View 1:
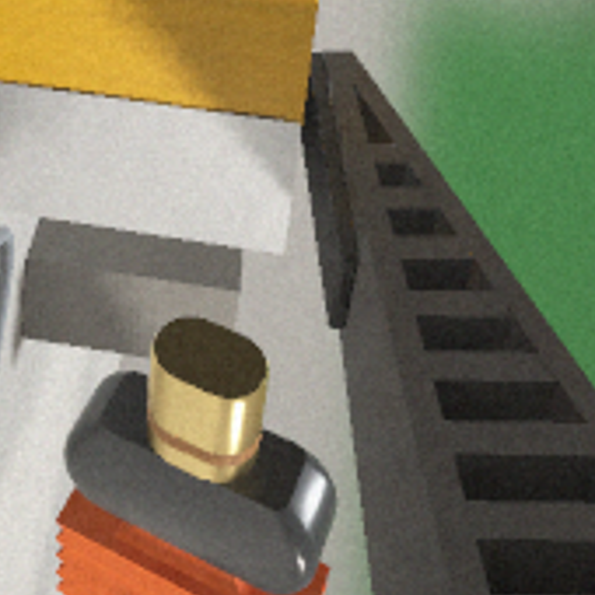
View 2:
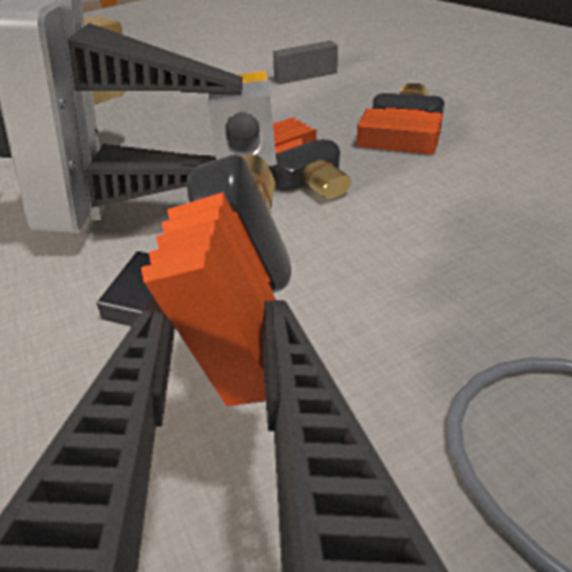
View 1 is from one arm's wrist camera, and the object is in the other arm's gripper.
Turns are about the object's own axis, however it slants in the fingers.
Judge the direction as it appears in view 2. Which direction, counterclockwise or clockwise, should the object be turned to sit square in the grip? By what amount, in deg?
clockwise, 26.0°

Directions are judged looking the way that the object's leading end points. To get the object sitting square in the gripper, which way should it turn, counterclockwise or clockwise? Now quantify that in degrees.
clockwise, 26.0°
